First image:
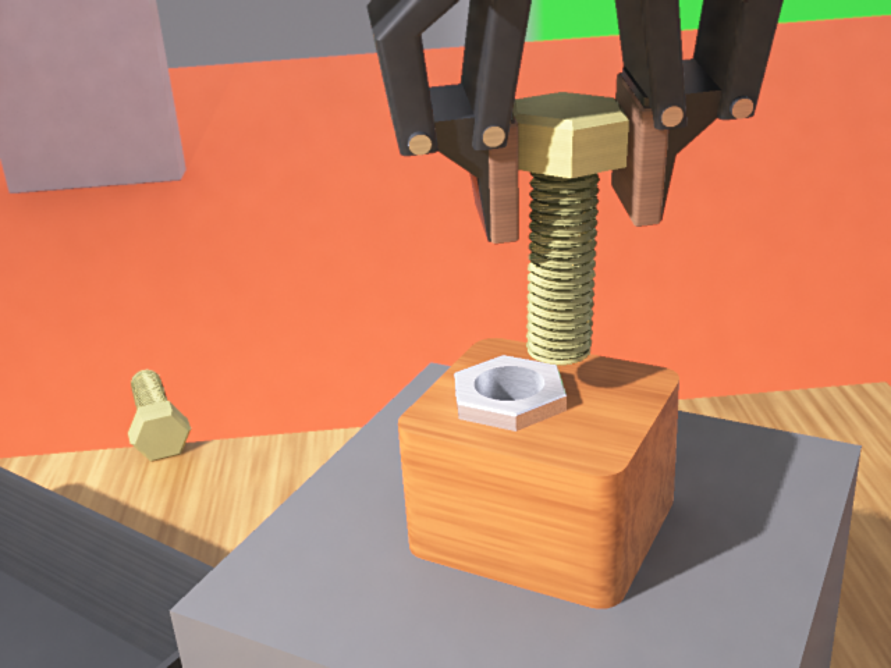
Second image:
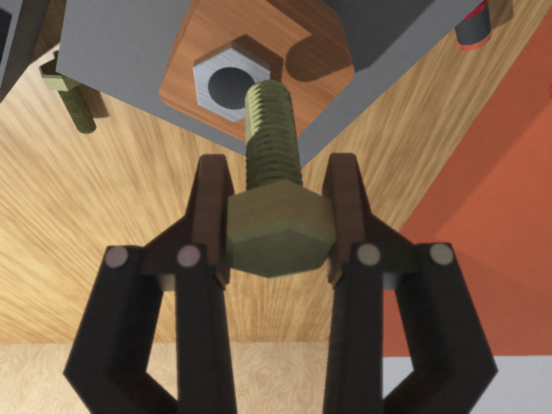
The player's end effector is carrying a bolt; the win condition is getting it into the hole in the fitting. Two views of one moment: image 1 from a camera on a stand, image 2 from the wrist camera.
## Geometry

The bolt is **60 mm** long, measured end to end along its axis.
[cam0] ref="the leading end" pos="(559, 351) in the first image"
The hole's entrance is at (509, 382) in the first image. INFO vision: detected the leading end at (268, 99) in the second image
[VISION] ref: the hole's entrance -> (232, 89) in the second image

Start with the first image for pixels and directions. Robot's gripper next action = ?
Tilt the bolt's tail end 2° left, pivoting on its leading end. Move the bolt 12.3 mm left and 3.2 mm towards the camera. Then push it straight in.
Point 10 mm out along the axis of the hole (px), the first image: (507, 346)
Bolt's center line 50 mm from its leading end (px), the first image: (565, 150)
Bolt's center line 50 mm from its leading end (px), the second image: (277, 221)
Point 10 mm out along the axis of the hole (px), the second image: (230, 107)
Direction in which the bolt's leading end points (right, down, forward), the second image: [-0.06, -0.81, 0.59]
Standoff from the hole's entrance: 6.8 mm
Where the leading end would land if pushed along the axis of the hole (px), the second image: (268, 87)
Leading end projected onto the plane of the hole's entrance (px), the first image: (559, 375)
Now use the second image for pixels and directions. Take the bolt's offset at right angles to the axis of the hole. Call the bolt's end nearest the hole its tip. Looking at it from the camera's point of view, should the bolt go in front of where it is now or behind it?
behind
